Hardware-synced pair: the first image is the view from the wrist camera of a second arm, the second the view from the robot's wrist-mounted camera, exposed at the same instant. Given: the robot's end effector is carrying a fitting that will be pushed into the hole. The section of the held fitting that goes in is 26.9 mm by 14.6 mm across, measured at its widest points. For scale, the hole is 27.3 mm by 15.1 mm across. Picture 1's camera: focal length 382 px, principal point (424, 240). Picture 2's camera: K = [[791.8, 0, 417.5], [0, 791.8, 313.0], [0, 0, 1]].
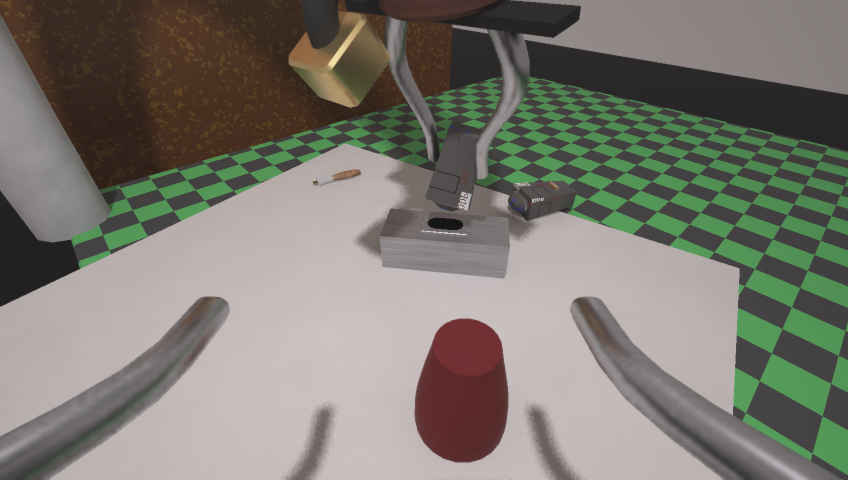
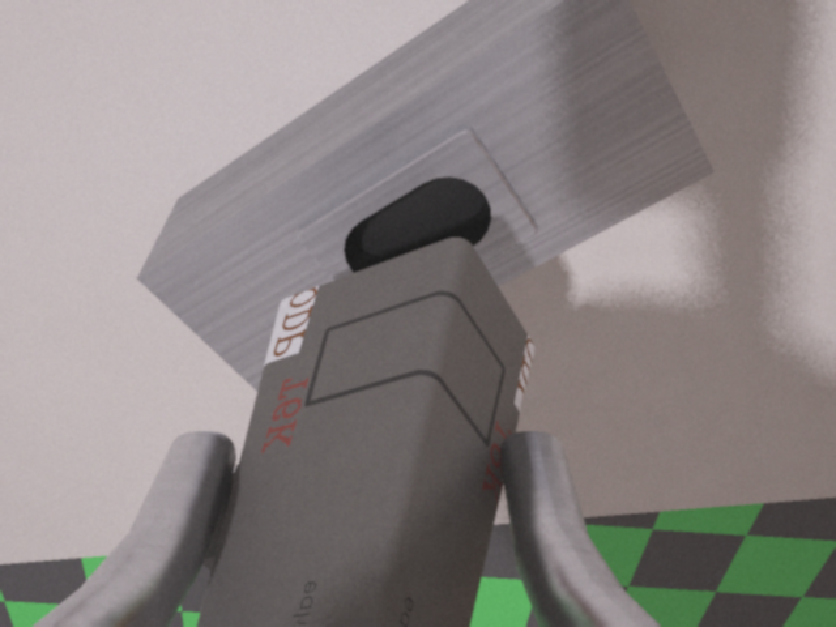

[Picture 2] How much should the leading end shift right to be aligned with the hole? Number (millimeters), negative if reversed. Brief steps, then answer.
Leading end at (416, 286), hole at (416, 234)
Gap along the axis ≈ 14.5 mm
Pushed straight in, it lands at (416, 238)
Its miss has a component of 0.5 px right
Scale that way ≈ 5.84 px/mm
Offset = 0.5 / 5.84 = 0.1 mm
=> -0.1

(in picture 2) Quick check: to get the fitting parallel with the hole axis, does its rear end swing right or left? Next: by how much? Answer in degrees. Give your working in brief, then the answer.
Leading end at (416, 286)
50 mm back along its center line: (345, 574)
If it were straight, that would be at (414, 554)
The difference has a component of 70.1 px left
At about 9.22 px/mm, that's 70.1 / 9.22 = 7.6 mm
Its rear end leans asin(7.6 / 50) = 9° that way, so its leading end points right
=> right, 9 degrees

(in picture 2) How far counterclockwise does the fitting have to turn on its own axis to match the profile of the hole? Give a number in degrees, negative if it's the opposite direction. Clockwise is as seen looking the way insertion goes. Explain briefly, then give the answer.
Across its leading end, its midline runs from (381, 298) to (452, 273)
Matched to the hole, that would run from (383, 300) to (451, 271)
So it's rolled about 4° clockwise
=> 4

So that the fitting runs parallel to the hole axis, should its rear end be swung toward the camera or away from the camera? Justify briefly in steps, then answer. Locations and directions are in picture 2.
If it were straight, the fitting would be seen about 35° from end-on
It's seen about 41° from end-on
Its rear end leans 41 - 35 = 6° away from the camera, so its leading end points toward the camera
=> toward

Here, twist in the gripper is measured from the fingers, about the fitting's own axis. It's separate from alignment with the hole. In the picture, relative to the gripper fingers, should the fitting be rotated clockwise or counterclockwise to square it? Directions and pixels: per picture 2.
It should be rotated clockwise.

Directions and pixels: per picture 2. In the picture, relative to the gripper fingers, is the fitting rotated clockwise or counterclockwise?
It's rotated counterclockwise.

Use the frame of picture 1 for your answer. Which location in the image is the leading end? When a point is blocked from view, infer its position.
(446, 207)

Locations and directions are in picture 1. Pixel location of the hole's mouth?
(445, 223)

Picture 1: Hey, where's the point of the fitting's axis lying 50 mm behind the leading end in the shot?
(463, 145)

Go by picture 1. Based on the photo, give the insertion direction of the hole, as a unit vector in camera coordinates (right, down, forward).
[0.00, 0.79, 0.61]

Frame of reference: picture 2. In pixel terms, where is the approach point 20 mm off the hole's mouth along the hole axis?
(415, 303)

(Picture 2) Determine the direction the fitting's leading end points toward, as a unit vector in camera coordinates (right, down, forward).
[0.16, -0.66, 0.73]

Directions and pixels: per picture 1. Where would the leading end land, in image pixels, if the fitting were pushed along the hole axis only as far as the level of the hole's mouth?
(445, 223)

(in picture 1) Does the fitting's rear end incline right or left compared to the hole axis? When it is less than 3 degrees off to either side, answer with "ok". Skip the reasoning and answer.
right

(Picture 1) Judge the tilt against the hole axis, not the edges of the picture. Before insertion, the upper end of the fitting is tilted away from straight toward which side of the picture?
Right
